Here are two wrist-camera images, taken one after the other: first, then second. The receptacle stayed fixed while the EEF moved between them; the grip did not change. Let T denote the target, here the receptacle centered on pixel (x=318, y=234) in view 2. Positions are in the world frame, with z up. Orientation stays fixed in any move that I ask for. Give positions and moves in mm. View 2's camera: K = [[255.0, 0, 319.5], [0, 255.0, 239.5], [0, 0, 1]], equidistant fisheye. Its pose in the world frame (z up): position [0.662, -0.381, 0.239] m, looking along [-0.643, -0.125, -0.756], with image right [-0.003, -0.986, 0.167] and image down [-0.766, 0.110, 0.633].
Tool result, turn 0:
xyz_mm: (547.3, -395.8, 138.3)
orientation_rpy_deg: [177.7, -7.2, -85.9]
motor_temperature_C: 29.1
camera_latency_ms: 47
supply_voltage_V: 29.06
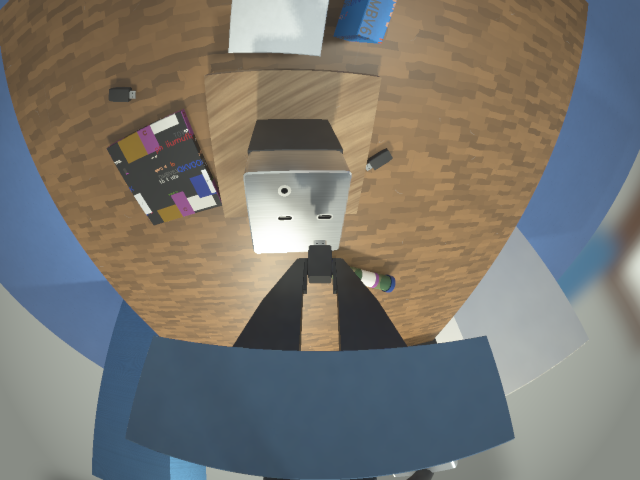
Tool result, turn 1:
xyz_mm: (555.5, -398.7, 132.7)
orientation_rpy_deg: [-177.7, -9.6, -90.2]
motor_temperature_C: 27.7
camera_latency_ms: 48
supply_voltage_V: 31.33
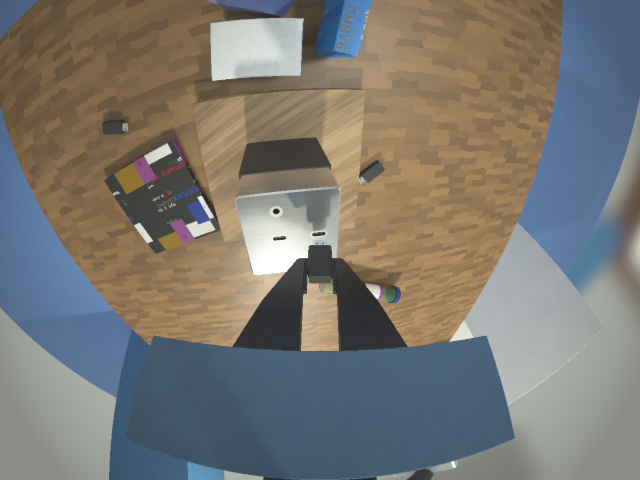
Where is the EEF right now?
(555.5, -398.7, 132.7)

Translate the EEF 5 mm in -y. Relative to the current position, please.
(0.0, -5.0, 0.0)

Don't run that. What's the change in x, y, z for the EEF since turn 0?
(8.2, -2.9, -5.6)
